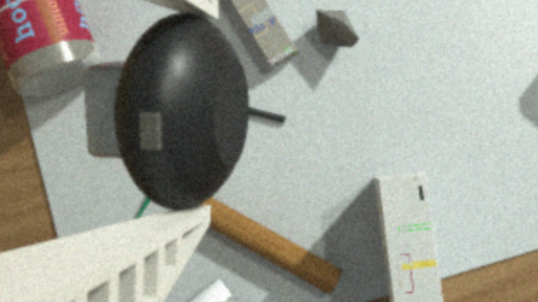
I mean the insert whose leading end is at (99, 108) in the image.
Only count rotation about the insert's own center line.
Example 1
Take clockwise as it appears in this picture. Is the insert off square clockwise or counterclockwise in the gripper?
Counterclockwise
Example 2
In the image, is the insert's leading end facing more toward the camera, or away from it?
Away
